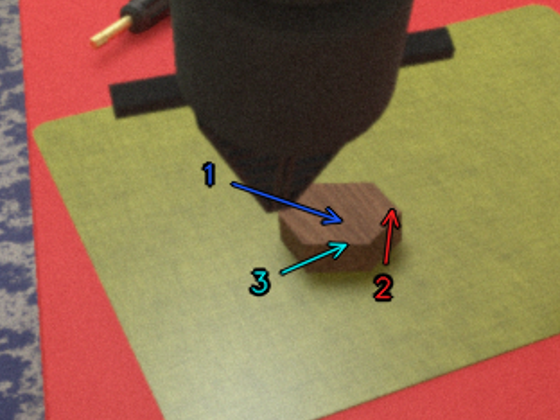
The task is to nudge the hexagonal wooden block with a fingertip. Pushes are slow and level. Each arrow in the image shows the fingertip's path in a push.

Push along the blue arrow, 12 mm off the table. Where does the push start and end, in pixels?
From [232, 183] to [339, 220]

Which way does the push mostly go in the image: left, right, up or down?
right

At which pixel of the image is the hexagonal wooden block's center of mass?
[340, 226]

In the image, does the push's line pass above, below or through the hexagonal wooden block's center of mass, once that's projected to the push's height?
Through it

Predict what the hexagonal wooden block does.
It slides along with almost no turn.
